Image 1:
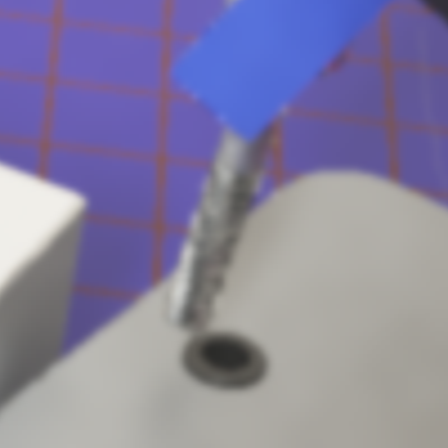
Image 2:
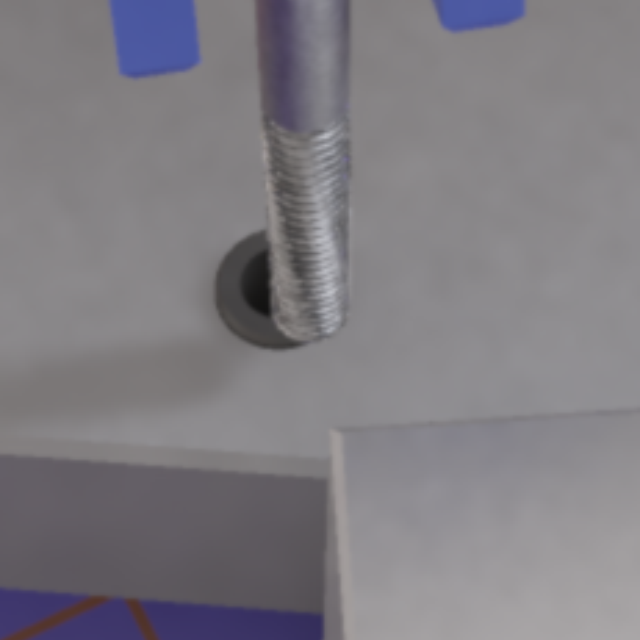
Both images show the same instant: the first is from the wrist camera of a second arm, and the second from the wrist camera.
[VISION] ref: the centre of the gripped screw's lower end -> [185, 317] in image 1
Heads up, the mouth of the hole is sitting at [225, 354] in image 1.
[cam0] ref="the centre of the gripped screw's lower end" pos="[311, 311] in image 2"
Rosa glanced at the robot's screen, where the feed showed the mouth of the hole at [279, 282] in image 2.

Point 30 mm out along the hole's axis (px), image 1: [280, 104]
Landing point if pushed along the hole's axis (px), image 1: [179, 348]

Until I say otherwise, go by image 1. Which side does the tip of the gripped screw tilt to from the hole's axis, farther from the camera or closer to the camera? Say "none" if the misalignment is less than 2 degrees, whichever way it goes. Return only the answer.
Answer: none
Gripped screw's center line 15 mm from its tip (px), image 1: [226, 200]

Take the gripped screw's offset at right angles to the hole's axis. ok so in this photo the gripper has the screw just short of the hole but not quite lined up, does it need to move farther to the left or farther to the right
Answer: farther to the right

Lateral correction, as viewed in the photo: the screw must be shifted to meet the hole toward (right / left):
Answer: Right
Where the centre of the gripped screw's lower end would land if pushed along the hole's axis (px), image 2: [310, 340]
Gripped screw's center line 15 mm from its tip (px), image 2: [306, 157]
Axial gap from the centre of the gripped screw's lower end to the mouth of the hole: 3.9 mm
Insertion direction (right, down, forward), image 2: [0.07, 0.26, 0.96]
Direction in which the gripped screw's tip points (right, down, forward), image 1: [-0.17, 0.71, 0.68]

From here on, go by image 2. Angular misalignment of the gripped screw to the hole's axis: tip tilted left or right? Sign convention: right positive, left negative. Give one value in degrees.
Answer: 1
